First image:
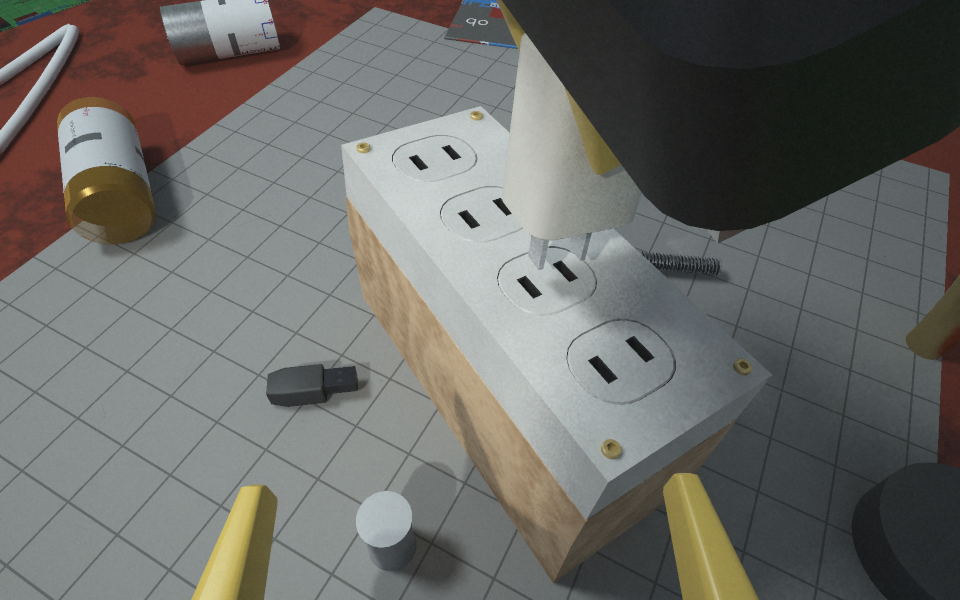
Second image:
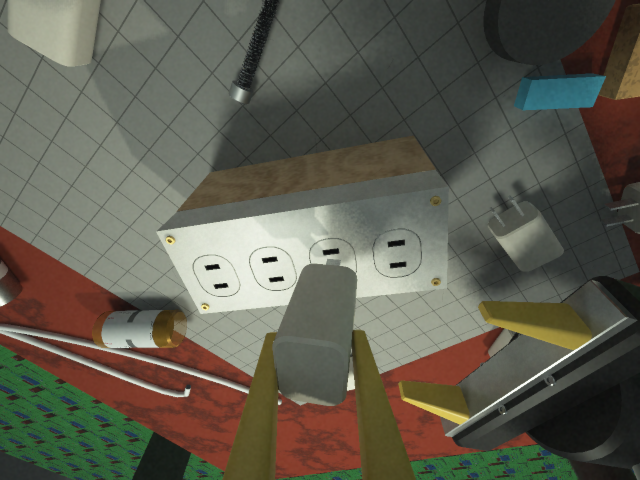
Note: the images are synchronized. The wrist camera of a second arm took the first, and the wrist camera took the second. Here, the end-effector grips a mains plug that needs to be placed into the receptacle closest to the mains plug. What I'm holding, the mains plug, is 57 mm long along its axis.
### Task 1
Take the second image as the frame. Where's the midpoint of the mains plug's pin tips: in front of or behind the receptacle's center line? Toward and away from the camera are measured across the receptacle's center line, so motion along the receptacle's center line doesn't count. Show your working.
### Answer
The second image: leading end at (334, 271), receptacle at (333, 262)
The first image: leading end at (556, 258), receptacle at (547, 278)
Let g be the gap along the axis, d the offset away from the second image's camera, and s the offset to the right in the second image
s ≈ 0.6 mm
In the second image it looks 4.3 mm out along the axis: 0.58 g + 0.81 d = 4.3
In the first image it looks 5.8 mm out along the axis: 0.7 g - 0.42 d - 0.58 s = 5.8
Solving: g = 8.4 mm, d = -0.7 mm
Answer: In front
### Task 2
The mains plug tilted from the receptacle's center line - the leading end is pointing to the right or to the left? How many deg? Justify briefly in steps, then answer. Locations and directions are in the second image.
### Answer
Leading end at (334, 271)
50 mm back along its center line: (313, 357)
If it were straight, that would be at (330, 362)
The difference has a component of 16.5 px to the left
At about 3.01 px/mm, that's 16.5 / 3.01 = 5.5 mm
Its rear end leans asin(5.5 / 50) = 6° that way, so its leading end points to the right
Answer: Right, 6°
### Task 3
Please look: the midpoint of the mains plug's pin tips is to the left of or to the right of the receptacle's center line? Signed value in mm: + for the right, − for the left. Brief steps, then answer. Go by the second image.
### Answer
Leading end at (334, 271), receptacle at (333, 262)
Gap along the axis ≈ 8.4 mm
Pushed straight in, it lands at (334, 261)
Its miss has a component of 1.2 px to the right
Scale that way ≈ 2.01 px/mm
Offset = 1.2 / 2.01 = 0.6 mm
Answer: 0.6
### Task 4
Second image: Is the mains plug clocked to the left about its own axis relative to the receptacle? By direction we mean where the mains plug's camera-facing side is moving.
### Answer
No
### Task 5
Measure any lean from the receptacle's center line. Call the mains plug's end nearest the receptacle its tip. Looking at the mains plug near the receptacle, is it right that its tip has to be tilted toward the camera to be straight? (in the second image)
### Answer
Yes
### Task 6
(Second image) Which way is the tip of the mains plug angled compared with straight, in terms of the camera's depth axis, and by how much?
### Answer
Away from the camera, 2°
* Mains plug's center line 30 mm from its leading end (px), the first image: (577, 159)
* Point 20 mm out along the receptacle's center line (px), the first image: (560, 225)
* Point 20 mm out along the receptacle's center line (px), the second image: (331, 288)
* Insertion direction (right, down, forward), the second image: [0.06, -0.52, 0.85]
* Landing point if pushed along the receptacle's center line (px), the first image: (550, 279)
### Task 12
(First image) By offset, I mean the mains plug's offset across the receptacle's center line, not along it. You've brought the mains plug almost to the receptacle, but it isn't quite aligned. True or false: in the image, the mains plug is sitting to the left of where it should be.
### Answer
False
